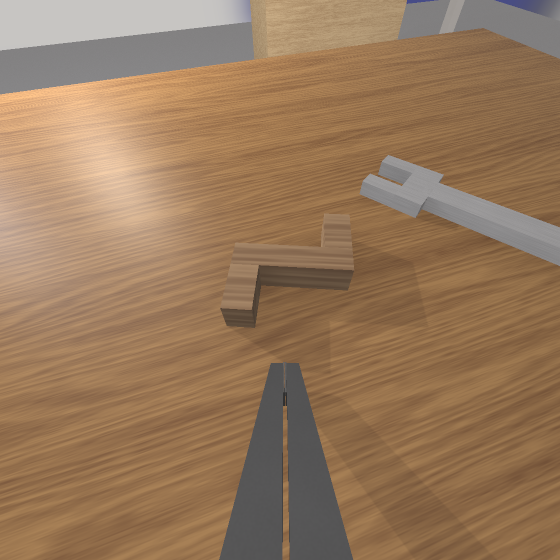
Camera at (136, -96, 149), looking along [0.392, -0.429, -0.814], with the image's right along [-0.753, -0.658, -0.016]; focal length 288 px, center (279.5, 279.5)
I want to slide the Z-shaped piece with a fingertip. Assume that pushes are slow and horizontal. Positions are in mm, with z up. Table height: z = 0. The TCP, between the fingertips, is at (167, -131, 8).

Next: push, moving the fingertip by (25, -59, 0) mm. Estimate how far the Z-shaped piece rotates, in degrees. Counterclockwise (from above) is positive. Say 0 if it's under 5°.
12
